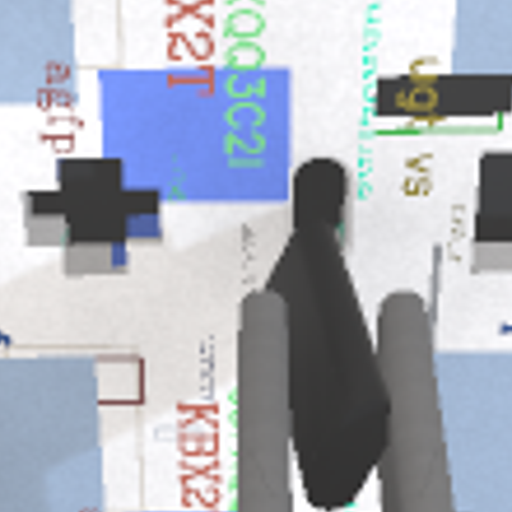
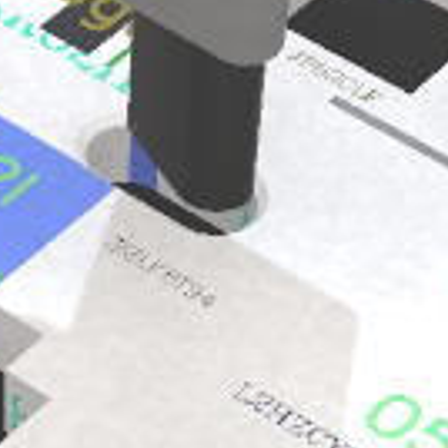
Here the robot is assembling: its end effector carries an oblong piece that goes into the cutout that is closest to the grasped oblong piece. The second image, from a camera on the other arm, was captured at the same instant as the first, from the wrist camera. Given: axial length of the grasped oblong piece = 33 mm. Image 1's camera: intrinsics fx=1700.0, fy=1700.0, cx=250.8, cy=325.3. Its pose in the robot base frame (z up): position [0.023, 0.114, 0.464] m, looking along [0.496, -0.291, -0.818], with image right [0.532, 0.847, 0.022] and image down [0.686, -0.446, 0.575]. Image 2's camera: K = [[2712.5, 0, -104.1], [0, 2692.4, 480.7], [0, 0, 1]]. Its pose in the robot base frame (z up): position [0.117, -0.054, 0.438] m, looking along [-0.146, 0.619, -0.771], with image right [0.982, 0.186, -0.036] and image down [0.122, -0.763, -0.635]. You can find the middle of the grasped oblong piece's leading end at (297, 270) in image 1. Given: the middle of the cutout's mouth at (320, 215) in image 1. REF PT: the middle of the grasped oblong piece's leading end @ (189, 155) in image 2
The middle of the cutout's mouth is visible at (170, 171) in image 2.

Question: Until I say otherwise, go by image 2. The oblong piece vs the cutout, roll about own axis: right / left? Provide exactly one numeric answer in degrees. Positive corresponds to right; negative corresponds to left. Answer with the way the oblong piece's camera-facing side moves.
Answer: -25.8
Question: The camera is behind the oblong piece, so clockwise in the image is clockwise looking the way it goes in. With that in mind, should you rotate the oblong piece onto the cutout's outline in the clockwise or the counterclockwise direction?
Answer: Rotate it in the counterclockwise direction.
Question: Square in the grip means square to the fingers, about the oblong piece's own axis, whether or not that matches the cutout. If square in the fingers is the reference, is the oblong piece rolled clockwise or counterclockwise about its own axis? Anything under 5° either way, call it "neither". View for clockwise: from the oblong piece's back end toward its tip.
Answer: Clockwise
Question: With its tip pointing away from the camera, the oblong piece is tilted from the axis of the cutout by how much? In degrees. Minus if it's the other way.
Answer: -6.6
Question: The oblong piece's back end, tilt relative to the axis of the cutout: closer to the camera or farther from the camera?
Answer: Farther
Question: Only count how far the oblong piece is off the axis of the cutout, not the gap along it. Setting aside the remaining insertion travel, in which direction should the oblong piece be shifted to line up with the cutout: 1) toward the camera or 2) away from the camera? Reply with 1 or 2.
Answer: 2
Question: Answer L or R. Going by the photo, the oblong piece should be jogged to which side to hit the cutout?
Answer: L
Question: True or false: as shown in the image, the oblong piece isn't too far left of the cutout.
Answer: True
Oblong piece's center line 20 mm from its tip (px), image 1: (328, 377)
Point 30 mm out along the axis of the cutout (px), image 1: (338, 391)
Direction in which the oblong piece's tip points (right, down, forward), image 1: [-0.12, -0.52, 0.85]
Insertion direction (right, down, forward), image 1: [-0.02, -0.57, 0.82]
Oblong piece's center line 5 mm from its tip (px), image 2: (194, 90)
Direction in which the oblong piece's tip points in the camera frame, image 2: [0.02, 0.72, 0.69]
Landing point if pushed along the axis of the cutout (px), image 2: (185, 215)
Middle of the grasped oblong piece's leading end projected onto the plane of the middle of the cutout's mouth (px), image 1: (295, 242)
